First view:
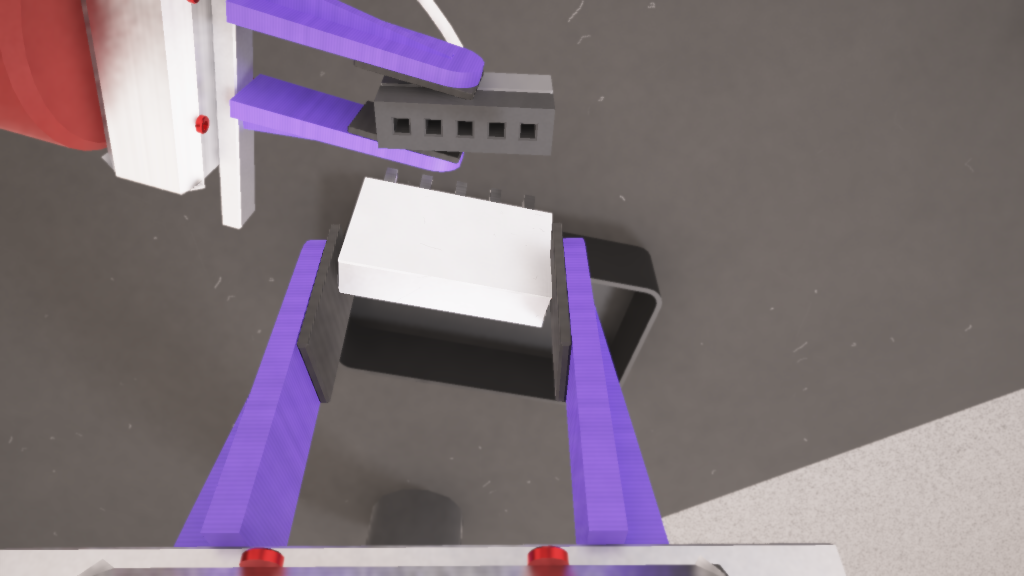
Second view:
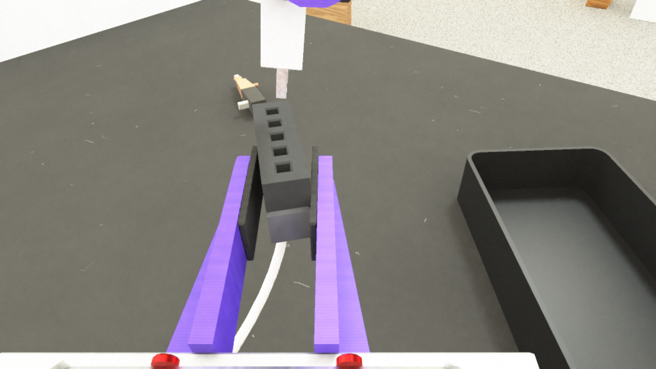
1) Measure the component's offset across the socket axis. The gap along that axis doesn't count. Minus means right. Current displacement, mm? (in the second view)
-4.1 mm

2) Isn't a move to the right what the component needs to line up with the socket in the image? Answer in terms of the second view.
No

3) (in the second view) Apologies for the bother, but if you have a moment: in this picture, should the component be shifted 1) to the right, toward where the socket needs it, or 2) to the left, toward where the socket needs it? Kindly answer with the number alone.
2

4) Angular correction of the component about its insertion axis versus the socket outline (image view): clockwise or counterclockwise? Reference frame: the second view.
counterclockwise

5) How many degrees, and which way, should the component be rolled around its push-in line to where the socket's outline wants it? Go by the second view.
9.4° counterclockwise.

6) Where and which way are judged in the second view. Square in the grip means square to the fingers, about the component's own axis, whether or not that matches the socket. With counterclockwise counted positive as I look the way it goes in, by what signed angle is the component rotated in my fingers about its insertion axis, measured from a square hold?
-12.3°

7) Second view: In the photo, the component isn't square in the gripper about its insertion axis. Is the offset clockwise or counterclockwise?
Clockwise

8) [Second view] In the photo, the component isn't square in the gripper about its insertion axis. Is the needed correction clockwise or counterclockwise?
Counterclockwise

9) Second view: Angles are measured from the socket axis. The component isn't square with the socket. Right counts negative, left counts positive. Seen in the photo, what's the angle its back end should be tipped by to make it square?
7.2°

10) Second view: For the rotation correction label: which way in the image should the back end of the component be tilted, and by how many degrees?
Left, 7.2°

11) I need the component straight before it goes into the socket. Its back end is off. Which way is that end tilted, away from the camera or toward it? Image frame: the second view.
Toward the camera.

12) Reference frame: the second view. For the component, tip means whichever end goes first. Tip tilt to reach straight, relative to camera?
1.9° toward the camera.
